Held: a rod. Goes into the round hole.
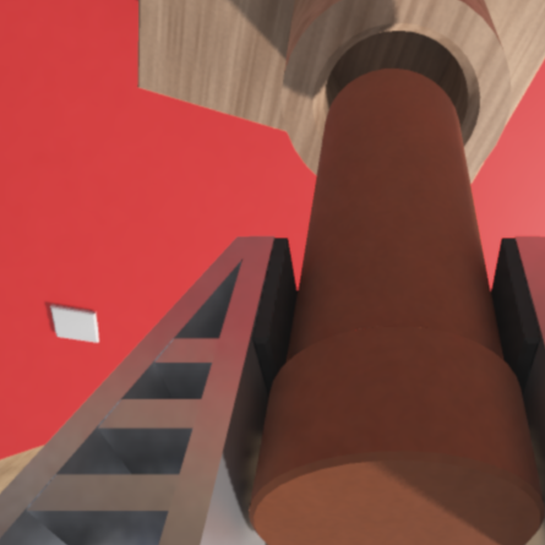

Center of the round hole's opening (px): (396, 112)
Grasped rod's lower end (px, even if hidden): (392, 132)
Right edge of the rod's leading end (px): (447, 127)
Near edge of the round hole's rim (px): (389, 36)
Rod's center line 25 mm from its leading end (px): (392, 214)
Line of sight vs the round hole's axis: 30 deg
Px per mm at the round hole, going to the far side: 4.9
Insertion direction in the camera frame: [-0.05, -0.79, 0.62]
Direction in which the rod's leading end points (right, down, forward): [0.00, -0.74, 0.67]
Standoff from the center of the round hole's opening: 7 mm
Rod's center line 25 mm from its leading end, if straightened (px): (400, 223)
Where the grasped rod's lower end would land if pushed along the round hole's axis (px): (390, 111)
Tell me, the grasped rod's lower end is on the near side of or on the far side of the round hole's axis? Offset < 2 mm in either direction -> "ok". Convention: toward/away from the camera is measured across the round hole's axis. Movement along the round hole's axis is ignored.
ok
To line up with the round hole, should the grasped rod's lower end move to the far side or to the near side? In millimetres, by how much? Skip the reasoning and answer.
0 mm
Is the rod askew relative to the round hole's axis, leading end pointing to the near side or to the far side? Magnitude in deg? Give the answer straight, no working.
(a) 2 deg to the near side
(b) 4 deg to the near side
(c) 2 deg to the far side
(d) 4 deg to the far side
d
